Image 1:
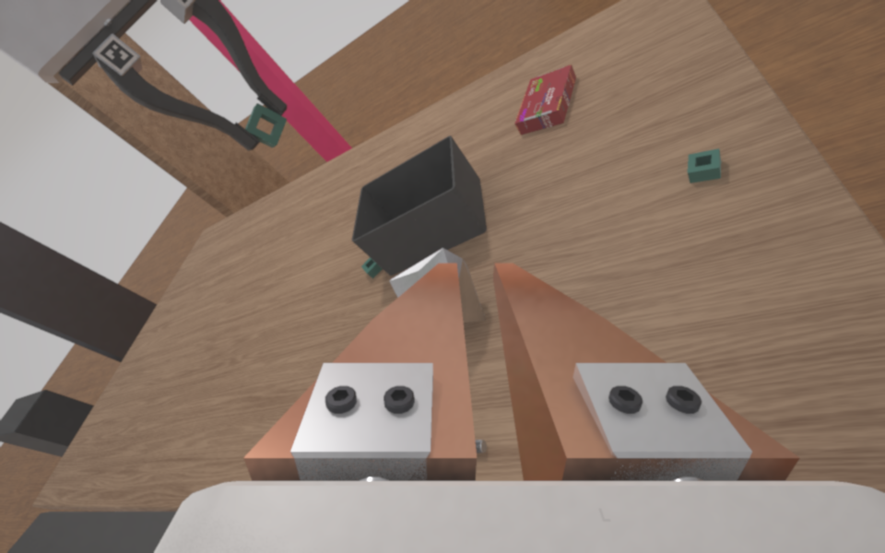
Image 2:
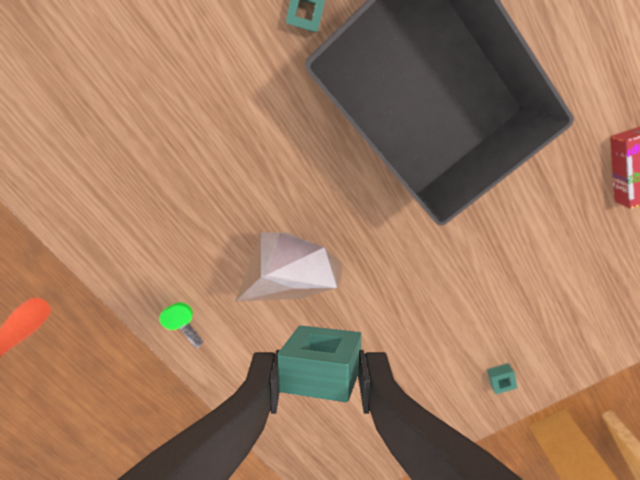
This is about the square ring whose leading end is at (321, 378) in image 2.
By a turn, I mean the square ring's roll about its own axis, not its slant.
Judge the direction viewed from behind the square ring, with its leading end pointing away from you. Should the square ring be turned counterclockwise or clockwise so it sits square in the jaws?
counterclockwise
